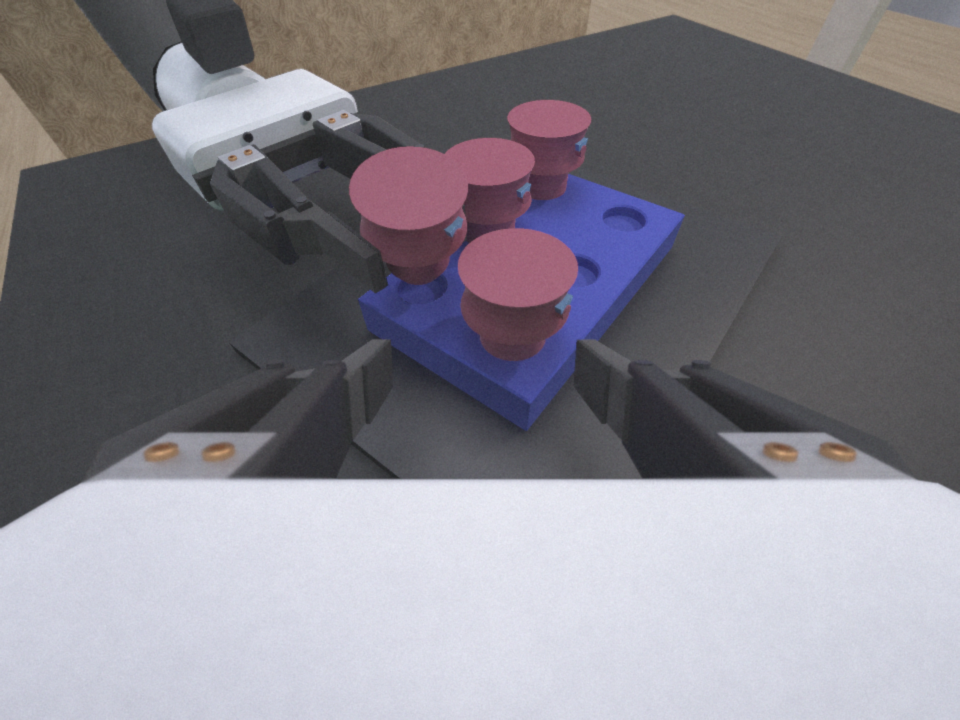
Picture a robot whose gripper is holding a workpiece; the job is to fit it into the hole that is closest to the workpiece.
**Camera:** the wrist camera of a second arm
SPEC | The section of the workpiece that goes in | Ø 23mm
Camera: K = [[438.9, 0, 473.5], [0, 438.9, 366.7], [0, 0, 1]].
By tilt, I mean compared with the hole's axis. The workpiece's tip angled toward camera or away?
away
